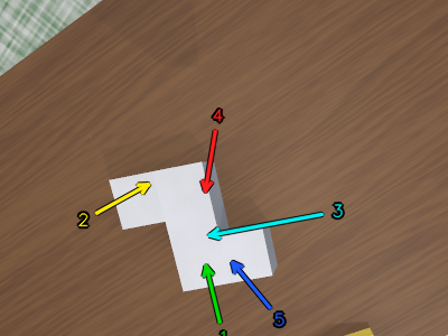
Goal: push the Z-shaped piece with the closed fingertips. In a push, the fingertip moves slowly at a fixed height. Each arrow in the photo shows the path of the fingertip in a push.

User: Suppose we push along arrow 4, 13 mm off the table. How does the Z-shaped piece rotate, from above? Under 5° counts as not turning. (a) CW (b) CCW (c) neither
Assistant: c
